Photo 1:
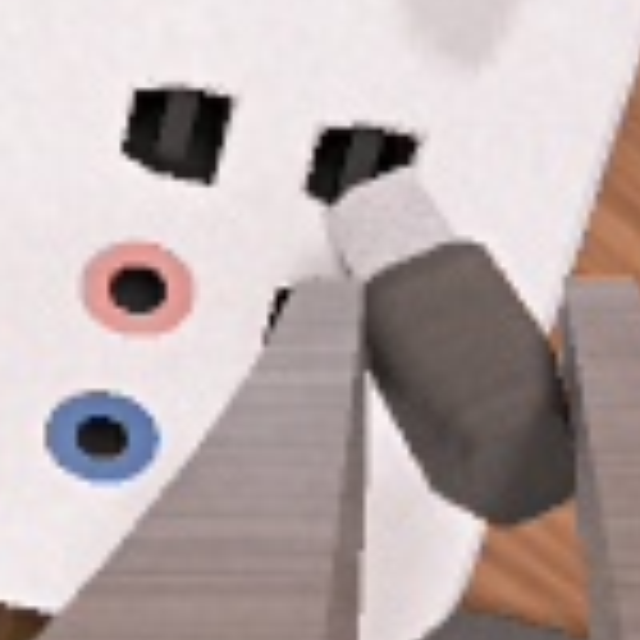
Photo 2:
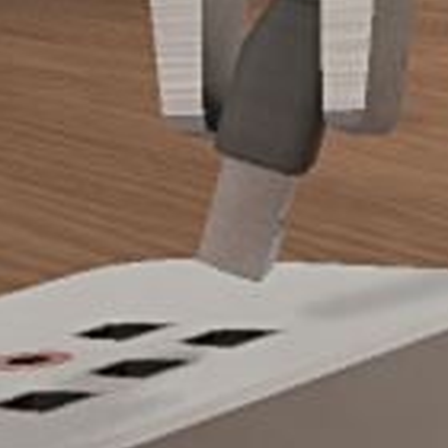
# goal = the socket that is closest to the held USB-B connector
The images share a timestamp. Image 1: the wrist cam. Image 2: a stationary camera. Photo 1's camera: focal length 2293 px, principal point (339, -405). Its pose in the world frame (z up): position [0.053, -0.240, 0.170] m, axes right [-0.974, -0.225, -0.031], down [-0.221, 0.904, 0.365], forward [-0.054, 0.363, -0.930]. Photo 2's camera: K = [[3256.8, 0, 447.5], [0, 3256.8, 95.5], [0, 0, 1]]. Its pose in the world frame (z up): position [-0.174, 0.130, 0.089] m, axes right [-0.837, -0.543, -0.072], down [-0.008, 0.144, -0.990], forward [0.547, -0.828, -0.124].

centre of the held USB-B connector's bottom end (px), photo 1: (374, 226)
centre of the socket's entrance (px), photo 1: (359, 171)
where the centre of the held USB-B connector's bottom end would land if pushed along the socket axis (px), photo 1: (376, 165)
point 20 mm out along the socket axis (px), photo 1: (353, 346)
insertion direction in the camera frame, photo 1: [0.03, -0.37, 0.93]
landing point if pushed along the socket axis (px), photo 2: (239, 336)
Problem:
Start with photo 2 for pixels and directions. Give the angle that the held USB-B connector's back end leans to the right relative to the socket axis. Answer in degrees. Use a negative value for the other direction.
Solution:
19.8
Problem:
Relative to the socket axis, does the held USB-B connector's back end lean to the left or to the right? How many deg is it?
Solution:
19.8 degrees right
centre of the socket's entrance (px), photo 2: (226, 337)
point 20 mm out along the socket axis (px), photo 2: (210, 150)
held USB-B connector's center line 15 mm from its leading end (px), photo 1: (445, 342)
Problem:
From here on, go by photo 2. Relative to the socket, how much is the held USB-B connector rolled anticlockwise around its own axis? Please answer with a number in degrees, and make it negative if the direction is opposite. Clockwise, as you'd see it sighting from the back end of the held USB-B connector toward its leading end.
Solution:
26.6
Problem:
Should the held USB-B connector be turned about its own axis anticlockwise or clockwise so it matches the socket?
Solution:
clockwise
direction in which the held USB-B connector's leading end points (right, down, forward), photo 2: [-0.27, 0.95, 0.15]
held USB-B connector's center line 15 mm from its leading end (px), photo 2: (271, 130)
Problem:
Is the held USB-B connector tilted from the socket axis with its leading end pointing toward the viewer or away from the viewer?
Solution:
away
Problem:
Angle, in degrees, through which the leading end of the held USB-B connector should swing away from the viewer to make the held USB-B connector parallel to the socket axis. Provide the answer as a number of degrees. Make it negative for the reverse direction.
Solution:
-3.4
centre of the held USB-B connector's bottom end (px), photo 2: (233, 266)
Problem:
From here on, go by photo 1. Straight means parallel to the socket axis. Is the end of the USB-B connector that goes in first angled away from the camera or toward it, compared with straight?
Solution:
away
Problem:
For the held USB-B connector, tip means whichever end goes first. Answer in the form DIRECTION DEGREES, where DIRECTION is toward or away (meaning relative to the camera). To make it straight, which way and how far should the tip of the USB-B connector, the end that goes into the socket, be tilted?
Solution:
toward 5.9
